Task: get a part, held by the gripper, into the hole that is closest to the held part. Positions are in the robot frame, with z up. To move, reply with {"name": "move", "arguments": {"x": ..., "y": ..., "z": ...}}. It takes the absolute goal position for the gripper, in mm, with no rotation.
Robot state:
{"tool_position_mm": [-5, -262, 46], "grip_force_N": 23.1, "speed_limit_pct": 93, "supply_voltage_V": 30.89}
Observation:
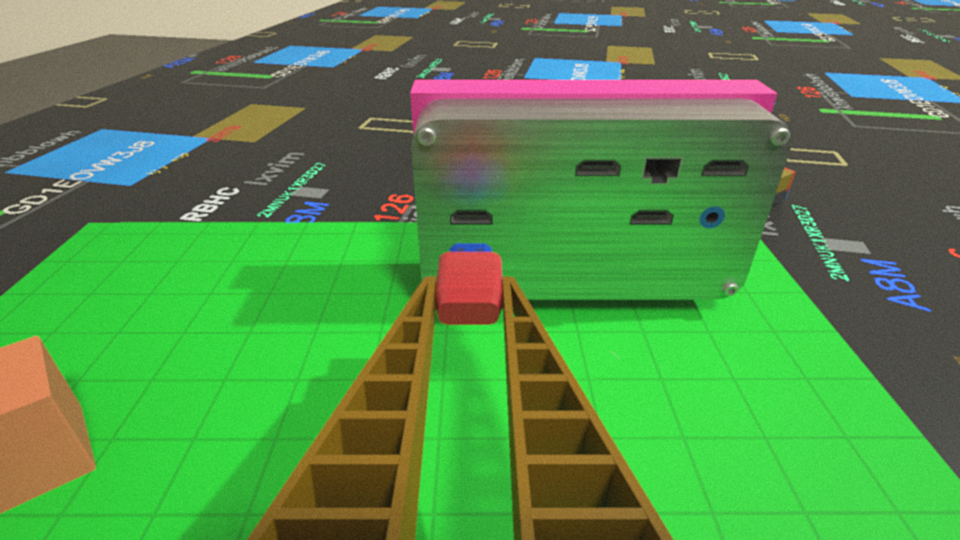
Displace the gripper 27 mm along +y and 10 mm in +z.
{"name": "move", "arguments": {"x": -5, "y": -235, "z": 56}}
